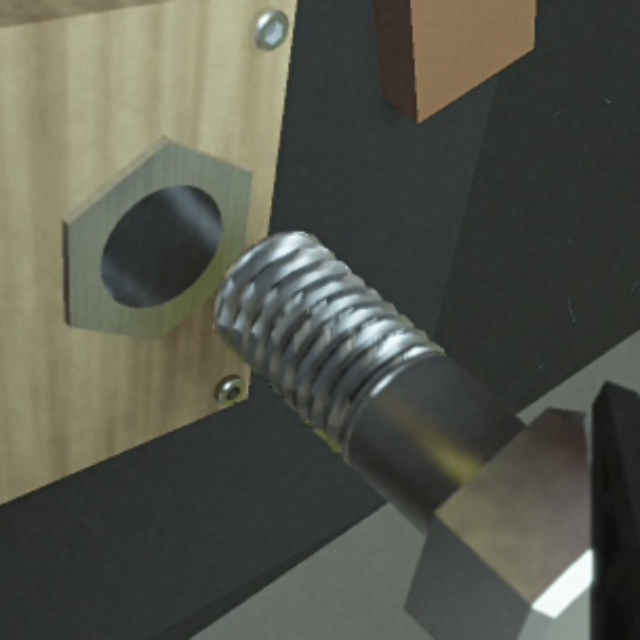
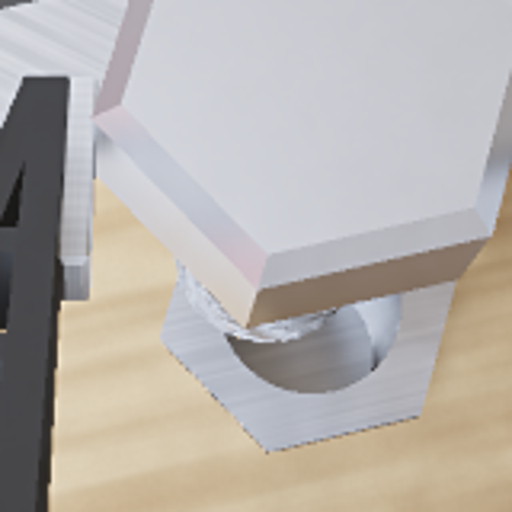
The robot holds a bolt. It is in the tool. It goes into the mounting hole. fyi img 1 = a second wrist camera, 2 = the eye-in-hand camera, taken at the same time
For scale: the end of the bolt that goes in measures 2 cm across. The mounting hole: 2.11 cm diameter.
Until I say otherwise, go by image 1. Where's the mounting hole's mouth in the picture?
(163, 248)
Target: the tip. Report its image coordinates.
(265, 287)
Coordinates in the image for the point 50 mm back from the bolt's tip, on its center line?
(513, 515)
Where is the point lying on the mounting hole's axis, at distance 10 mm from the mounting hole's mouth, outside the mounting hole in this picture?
(204, 285)
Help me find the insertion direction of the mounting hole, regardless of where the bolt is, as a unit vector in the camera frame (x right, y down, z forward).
[-0.70, -0.62, 0.35]
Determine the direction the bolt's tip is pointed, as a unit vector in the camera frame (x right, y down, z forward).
[-0.69, -0.64, 0.34]
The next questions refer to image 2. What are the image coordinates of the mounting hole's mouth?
(310, 302)
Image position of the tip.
(265, 253)
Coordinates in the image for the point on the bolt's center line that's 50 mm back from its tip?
(305, 121)
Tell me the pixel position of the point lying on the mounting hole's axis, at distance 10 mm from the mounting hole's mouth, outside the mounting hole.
(316, 284)
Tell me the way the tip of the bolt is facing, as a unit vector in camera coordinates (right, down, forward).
[-0.02, 0.26, 0.97]
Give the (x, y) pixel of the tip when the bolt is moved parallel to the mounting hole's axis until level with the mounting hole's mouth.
(257, 291)
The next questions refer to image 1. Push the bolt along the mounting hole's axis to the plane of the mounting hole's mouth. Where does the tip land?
(180, 211)
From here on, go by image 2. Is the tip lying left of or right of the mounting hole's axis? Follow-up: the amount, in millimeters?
left, 6.1 mm
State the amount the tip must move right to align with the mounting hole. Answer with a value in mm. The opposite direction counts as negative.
6.1
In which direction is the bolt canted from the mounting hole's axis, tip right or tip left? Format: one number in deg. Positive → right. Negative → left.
-1
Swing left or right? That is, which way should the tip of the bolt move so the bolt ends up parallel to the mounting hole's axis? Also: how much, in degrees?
right, 1°
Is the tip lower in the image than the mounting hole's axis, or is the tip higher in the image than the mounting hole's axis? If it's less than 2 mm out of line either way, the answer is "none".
none
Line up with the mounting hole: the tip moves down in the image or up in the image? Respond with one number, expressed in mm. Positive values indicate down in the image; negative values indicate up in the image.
1.3
